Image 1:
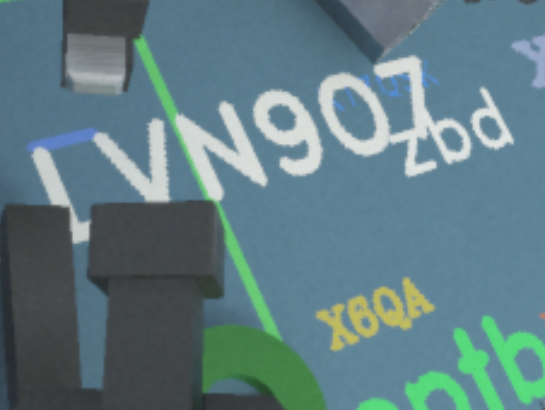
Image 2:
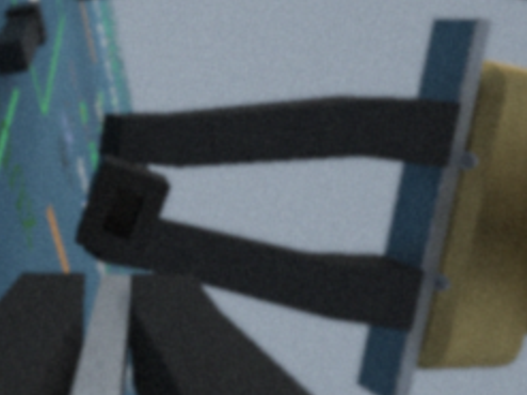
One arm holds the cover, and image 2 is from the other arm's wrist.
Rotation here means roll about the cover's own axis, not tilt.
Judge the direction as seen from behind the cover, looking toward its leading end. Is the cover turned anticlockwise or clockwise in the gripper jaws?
Anticlockwise

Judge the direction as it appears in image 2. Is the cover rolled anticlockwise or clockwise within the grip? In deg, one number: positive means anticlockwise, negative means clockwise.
-11

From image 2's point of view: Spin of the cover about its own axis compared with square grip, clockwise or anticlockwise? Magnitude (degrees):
Clockwise, 11°
